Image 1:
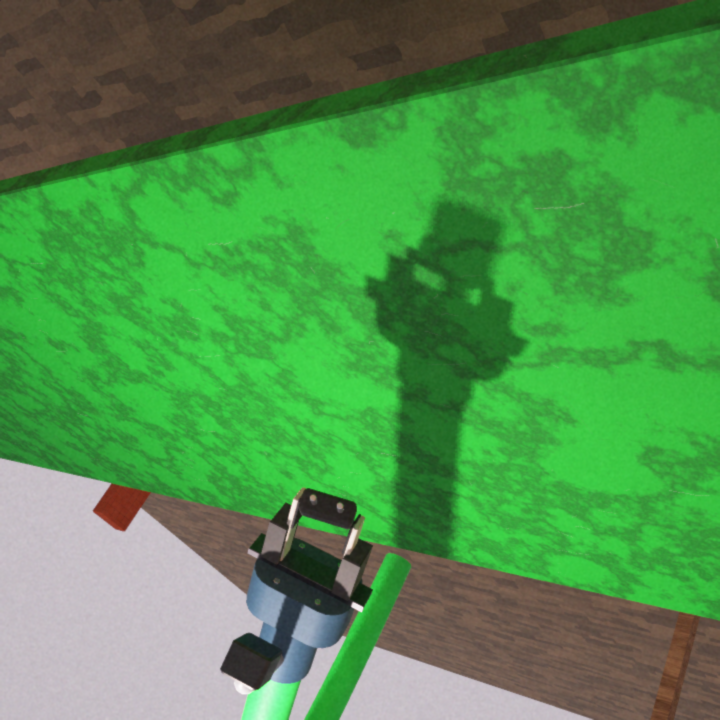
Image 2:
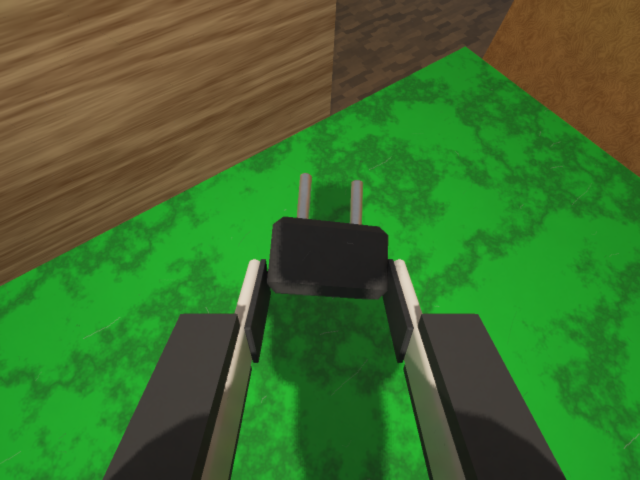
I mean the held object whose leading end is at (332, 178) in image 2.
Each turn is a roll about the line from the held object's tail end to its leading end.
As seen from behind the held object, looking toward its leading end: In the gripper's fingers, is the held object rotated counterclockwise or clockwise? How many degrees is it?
9 deg clockwise

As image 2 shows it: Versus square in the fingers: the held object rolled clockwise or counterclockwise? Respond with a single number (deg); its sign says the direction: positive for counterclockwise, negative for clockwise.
-9

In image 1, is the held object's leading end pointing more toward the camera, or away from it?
Toward
